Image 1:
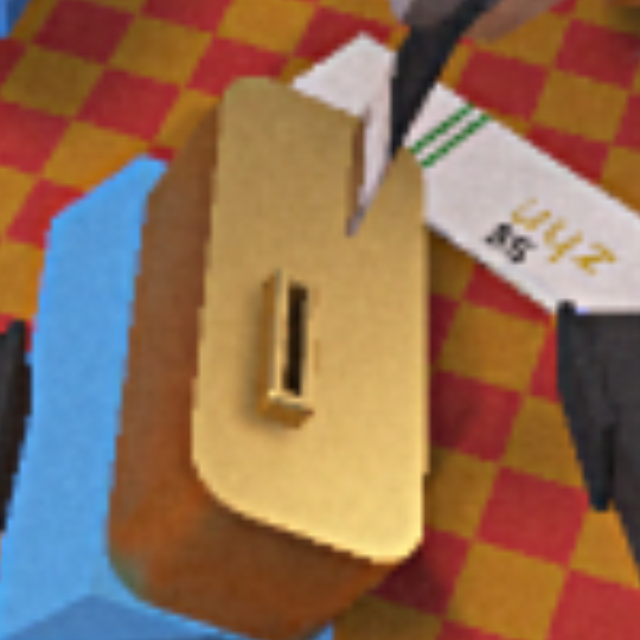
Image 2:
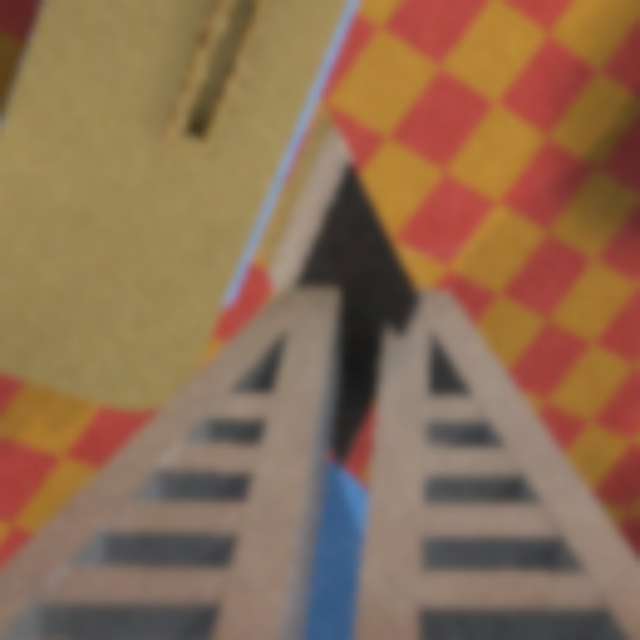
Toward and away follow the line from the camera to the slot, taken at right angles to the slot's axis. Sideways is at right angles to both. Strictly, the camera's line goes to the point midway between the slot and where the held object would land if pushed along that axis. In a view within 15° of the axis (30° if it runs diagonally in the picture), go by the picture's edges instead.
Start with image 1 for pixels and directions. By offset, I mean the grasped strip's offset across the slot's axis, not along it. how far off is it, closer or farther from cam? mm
closer, 3.9 mm

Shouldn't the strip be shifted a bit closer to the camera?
No

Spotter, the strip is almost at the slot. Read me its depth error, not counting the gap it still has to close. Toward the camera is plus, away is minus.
+3.9 mm

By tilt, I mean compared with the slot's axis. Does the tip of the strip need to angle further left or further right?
Further left

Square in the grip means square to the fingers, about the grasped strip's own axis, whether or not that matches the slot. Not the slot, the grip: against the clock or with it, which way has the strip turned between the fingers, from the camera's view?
with

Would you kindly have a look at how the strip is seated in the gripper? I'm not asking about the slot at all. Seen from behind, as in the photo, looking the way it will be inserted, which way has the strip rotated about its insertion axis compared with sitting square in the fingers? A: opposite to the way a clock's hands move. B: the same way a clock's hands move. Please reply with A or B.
B

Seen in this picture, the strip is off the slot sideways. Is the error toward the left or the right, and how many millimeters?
Toward the left, 5.4 mm

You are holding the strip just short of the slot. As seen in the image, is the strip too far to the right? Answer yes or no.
No

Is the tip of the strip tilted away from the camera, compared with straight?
Yes
